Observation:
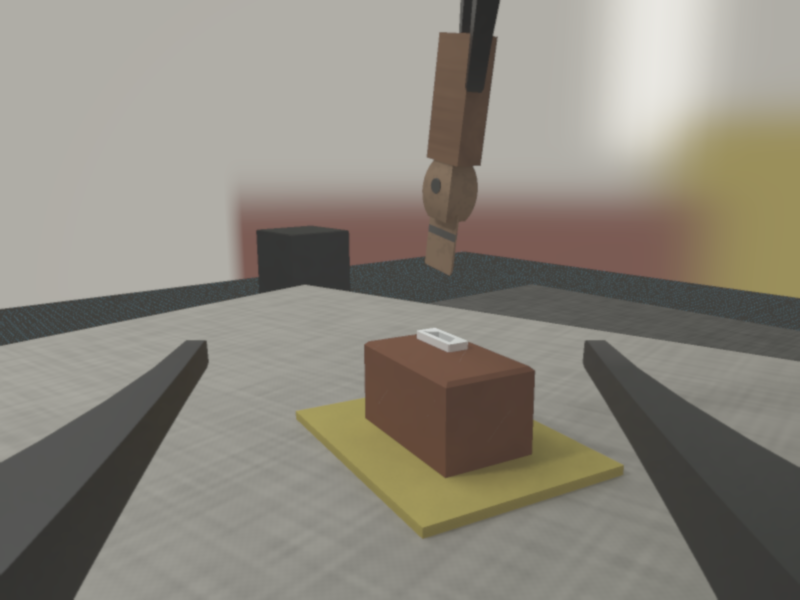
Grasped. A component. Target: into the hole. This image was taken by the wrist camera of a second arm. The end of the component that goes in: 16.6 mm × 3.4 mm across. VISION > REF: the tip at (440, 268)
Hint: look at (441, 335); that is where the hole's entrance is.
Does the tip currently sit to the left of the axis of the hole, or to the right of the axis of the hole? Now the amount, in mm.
Left, 0.6 mm
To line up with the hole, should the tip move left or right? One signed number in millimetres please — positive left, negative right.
-0.6
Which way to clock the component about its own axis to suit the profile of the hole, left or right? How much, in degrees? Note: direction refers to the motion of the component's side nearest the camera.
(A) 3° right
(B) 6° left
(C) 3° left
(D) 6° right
B
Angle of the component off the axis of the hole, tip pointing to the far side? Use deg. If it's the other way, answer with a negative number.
9
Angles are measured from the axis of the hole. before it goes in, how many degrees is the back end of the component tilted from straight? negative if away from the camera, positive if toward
+9°
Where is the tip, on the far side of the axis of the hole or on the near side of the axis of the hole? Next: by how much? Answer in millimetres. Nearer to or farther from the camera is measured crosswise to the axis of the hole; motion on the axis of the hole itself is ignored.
Far side, 2.4 mm
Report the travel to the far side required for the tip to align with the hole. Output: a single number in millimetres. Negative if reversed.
-2.4
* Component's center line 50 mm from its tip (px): (455, 142)
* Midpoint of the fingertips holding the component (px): (468, 89)
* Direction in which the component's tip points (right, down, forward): [-0.09, 0.93, 0.35]
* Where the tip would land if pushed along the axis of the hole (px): (440, 334)
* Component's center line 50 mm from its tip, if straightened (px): (441, 140)
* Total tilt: 11°
